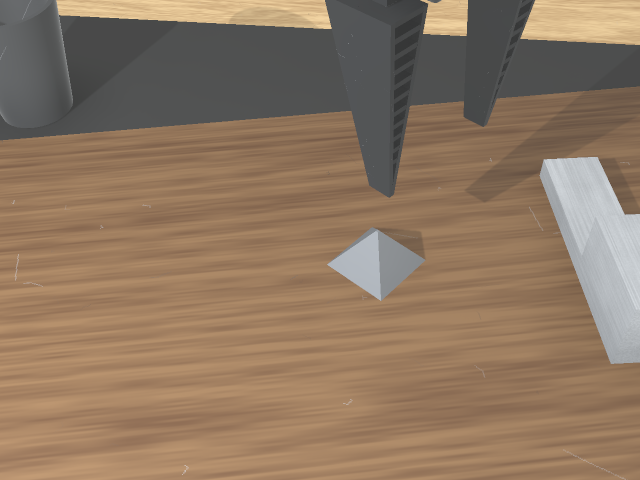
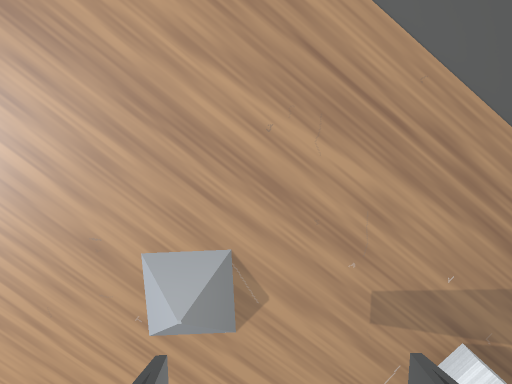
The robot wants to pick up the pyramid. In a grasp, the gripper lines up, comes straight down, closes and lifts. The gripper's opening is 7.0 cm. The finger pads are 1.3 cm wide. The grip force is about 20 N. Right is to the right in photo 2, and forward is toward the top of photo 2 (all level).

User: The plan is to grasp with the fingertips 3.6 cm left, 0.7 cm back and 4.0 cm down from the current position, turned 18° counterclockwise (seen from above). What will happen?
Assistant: It slips out of the fingers as they lift.

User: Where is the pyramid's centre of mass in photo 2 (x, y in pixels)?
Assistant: (187, 300)
